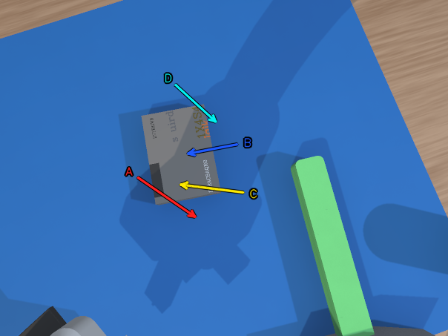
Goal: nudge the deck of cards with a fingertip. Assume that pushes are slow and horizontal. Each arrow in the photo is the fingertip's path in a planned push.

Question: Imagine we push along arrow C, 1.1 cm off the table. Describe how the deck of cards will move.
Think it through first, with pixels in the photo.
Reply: The push goes from (243, 192) to (181, 184).
In the photo, it goes mostly left.
The center of mass is at (181, 154).
The push's line passes below the center of mass.
Pushing left, below the center of mass, turns it clockwise.
Answer: It slides, and turns clockwise by about 40° (seen from above).
